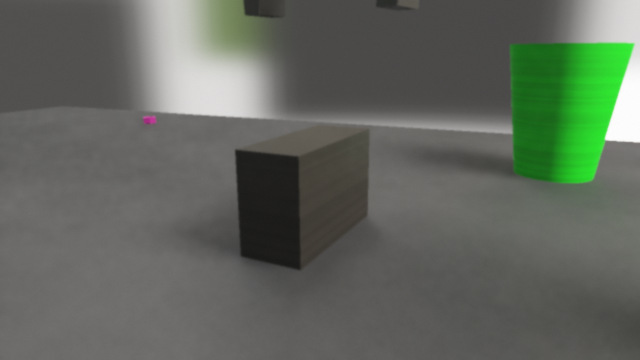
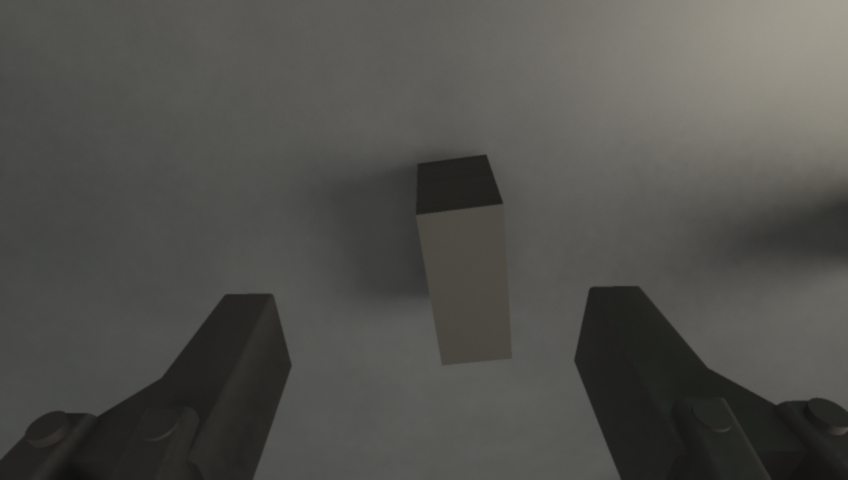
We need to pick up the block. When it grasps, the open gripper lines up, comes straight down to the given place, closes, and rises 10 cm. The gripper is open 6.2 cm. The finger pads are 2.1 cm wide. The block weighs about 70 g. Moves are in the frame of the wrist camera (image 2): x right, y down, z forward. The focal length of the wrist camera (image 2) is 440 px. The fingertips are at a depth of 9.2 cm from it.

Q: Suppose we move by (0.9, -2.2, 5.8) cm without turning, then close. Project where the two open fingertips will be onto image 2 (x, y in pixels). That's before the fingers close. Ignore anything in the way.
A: (364, 232) and (547, 228)

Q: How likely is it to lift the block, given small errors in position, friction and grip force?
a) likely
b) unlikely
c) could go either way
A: a
